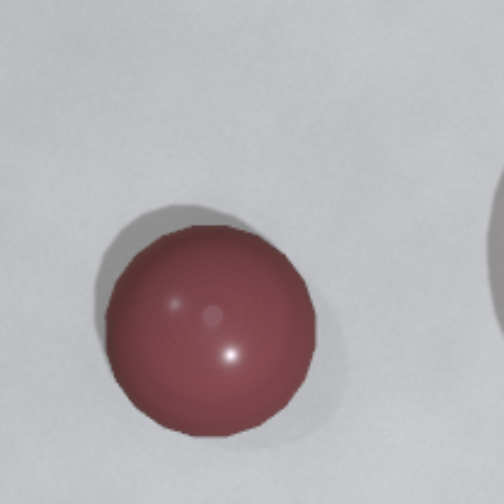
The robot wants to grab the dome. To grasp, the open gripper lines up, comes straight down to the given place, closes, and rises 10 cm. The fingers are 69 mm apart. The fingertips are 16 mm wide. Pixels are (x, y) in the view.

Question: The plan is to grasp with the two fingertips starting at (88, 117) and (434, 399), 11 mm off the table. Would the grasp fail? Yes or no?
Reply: Yes
